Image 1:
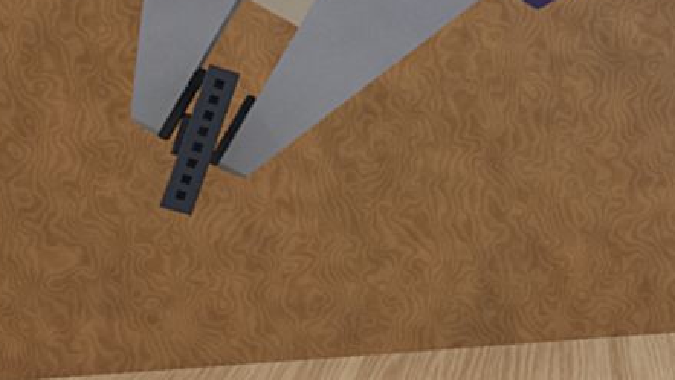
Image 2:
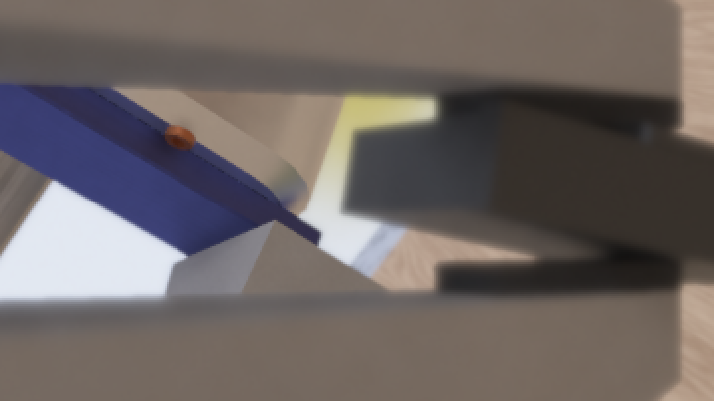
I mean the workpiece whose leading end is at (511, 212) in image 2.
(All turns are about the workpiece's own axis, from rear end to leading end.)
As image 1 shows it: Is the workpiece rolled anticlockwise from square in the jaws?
Yes
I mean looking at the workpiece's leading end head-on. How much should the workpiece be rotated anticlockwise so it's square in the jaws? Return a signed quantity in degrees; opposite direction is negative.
-11
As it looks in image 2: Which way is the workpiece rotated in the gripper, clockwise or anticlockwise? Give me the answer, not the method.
Clockwise
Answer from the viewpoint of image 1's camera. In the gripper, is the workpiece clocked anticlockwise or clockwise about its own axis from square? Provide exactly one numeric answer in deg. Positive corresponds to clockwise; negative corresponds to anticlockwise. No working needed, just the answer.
-11
